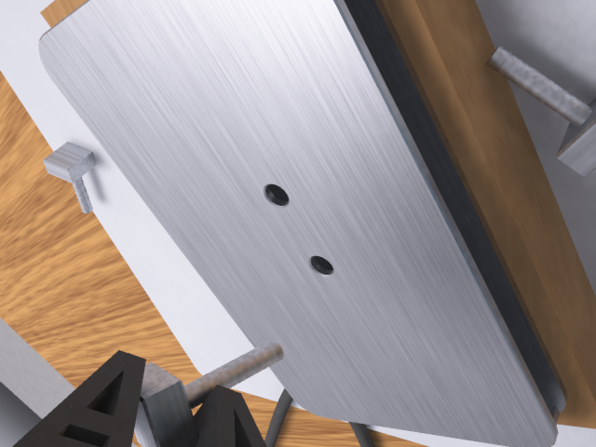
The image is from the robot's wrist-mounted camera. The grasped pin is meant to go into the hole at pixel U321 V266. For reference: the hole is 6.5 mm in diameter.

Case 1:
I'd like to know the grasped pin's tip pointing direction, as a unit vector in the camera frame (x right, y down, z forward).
[0.79, -0.32, 0.53]
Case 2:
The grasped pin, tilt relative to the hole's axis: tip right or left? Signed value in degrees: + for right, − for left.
25
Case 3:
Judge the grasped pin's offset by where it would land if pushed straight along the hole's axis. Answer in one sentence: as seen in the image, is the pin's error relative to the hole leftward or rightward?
Its error is rightward.
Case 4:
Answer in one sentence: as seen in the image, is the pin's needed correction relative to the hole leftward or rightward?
Its needed correction is leftward.
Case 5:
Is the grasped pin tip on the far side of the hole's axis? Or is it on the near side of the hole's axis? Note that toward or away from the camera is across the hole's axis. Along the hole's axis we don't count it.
near side
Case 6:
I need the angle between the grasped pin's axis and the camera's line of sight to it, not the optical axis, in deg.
65
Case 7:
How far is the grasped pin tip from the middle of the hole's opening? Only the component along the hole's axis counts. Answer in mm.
31 mm
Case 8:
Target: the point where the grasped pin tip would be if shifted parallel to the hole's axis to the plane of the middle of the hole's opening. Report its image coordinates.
x=344, y=250
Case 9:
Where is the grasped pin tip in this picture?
x=277, y=349
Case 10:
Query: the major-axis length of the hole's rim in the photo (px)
26
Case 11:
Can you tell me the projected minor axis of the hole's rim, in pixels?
15
